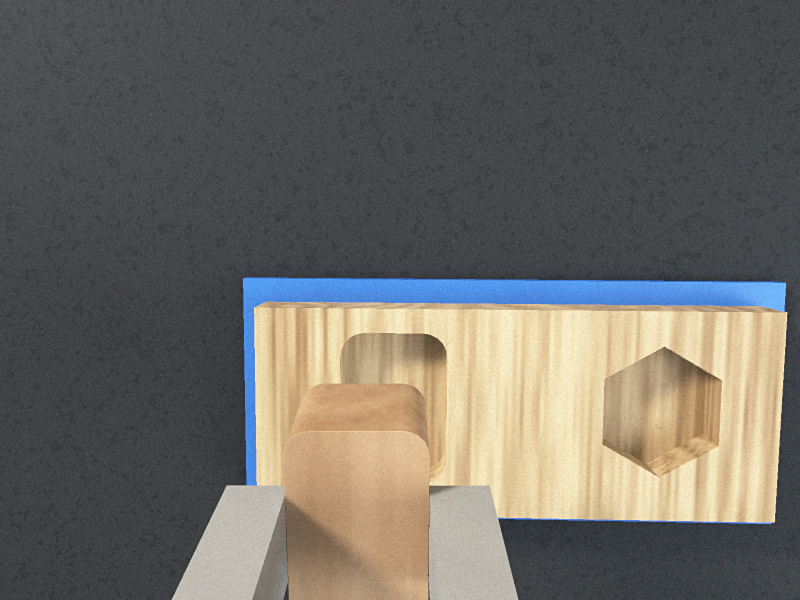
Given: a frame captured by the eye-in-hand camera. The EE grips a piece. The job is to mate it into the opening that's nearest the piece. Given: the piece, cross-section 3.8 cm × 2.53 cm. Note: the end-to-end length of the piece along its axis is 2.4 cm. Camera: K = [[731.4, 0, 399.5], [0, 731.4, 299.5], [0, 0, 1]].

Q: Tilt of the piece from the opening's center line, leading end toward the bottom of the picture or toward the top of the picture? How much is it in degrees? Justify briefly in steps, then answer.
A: Leading end at (364, 469)
20 mm back along its center line: (358, 520)
If it were straight, that would be at (354, 506)
The difference has a component of 13.9 px toward the bottom of the picture
At about 5.33 px/mm, that's 13.9 / 5.33 = 2.6 mm
Its rear end leans asin(2.6 / 20) = 7° that way, so its leading end points toward the top of the picture
So: up, 7°

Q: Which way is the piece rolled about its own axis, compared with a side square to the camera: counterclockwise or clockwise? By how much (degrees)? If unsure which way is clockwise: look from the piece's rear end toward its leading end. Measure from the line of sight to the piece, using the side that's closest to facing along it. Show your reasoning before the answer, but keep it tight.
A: Across its leading end, its midline runs from (303, 469) to (424, 469)
Square to the camera, that would run from (303, 463) to (424, 475)
So it's rolled about 6° counterclockwise
So: counterclockwise, 6°

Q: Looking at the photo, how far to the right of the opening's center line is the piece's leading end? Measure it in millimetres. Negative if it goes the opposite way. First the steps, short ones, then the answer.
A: Leading end at (364, 469), opening at (393, 408)
Gap along the axis ≈ 49.8 mm
Pushed straight in, it lands at (378, 409)
Its miss has a component of 14.6 px left
Scale that way ≈ 3.62 px/mm
Offset = 14.6 / 3.62 = 4.0 mm
So: -4.0

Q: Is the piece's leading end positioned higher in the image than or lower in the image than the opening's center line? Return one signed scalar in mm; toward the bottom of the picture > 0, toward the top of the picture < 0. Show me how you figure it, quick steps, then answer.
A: Leading end at (364, 469), opening at (393, 408)
Gap along the axis ≈ 49.8 mm
Pushed straight in, it lands at (378, 409)
Its miss has a component of 0.9 px toward the bottom of the picture
Scale that way ≈ 3.55 px/mm
Offset = 0.9 / 3.55 = 0.3 mm
So: 0.3

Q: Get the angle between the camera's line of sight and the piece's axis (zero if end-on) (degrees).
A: 27°

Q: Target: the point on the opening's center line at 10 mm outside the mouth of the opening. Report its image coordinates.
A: (391, 418)
